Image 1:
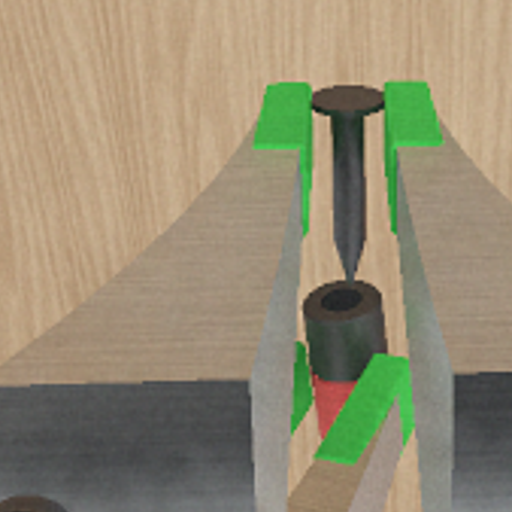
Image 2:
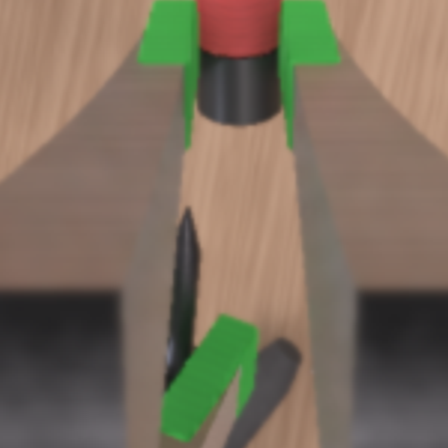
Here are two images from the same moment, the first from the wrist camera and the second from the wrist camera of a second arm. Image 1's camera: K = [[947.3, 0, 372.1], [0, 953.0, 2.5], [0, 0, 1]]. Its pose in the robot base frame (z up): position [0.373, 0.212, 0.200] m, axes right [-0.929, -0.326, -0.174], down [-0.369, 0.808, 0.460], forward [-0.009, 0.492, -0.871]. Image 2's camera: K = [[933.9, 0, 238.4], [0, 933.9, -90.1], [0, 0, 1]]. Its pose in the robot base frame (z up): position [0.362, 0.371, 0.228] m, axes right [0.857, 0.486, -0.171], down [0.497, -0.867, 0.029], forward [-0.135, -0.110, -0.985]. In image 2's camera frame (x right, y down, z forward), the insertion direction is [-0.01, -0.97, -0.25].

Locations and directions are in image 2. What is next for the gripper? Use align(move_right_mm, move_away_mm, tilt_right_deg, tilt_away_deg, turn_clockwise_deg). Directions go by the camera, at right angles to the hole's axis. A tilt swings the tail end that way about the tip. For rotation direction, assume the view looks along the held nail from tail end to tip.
align(7.9, 10.8, 5, -2, 0)
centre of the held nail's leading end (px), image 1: (350,283)
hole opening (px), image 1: (341,299)
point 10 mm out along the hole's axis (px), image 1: (334,244)
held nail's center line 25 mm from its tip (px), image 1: (347,123)
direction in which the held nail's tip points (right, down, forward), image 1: [0.01, 0.97, 0.24]
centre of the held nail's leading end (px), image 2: (188,208)
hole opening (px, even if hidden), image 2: (239,107)
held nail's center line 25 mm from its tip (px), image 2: (177,351)
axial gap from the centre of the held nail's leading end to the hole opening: 10.3 mm
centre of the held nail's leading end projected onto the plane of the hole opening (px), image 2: (186,143)
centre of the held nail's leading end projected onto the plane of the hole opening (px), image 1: (358,345)
